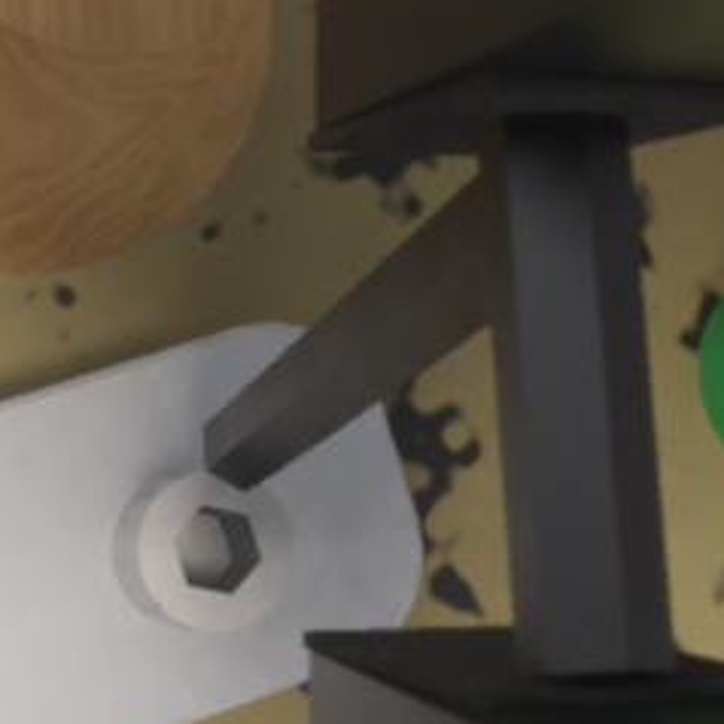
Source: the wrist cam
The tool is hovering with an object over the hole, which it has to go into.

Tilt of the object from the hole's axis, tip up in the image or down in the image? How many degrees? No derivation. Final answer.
down, 7°
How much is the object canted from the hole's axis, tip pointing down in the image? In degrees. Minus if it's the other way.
+7
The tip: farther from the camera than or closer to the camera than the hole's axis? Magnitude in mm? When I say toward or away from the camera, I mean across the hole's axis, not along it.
farther, 2.8 mm
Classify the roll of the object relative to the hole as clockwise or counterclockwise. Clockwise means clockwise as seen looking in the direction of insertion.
clockwise
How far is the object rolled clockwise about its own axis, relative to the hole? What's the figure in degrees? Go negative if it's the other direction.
+17
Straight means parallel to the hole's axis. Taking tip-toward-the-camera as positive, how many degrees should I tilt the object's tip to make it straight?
2 degrees
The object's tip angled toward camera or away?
away
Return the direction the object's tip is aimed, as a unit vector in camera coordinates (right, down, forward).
[-0.16, 0.17, 0.97]
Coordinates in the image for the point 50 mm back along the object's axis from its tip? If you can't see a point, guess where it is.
[423, 303]
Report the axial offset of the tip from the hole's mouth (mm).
2.4 mm
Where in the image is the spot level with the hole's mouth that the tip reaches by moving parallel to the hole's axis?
[233, 450]
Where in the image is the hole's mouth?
[217, 550]
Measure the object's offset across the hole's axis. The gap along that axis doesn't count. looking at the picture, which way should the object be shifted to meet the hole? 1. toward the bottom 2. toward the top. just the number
1
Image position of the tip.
[241, 449]
